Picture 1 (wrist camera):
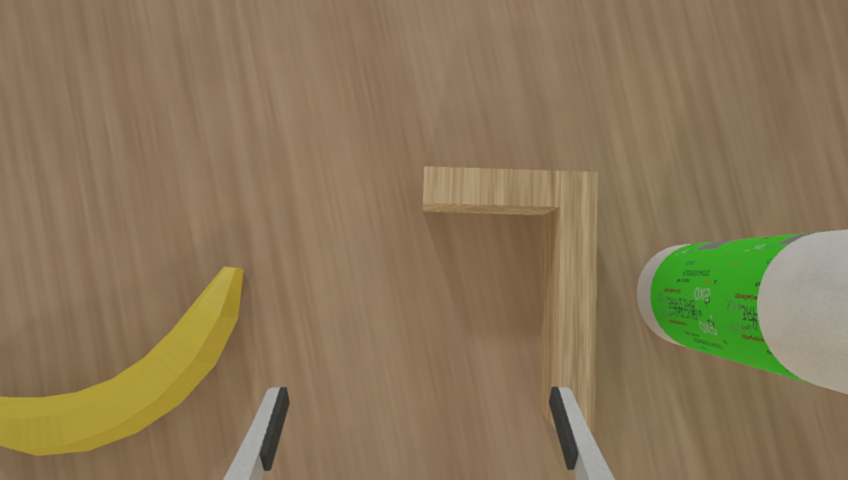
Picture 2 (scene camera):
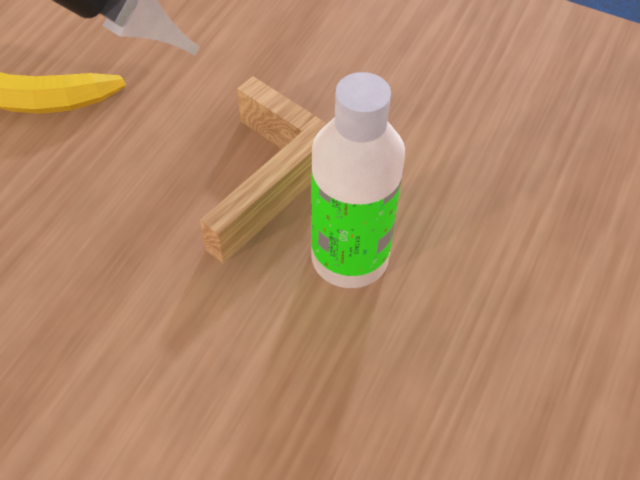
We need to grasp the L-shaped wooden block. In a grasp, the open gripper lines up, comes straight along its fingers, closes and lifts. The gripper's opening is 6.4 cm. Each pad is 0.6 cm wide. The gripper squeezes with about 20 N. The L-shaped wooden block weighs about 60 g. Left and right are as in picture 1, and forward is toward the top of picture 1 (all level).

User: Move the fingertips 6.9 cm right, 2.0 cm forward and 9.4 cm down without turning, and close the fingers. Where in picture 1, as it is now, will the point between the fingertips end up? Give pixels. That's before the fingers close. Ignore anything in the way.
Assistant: [576, 292]

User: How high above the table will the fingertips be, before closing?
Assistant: 3.7 cm

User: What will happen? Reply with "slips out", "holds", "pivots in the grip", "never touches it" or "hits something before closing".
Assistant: never touches it

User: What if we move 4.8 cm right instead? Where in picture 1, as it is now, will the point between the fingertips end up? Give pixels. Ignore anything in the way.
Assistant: [613, 393]

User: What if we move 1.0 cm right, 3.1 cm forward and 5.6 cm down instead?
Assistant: [447, 267]
